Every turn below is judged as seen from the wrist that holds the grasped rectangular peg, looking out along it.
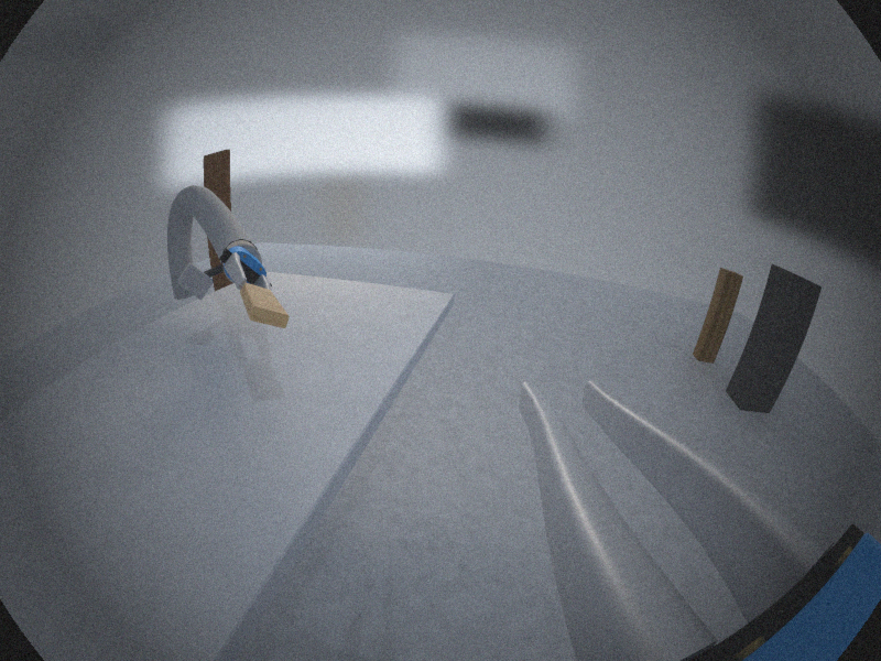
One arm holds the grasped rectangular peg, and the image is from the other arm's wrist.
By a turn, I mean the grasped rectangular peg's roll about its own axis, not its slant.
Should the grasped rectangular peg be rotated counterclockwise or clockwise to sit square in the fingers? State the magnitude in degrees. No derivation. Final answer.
Counterclockwise, 19°
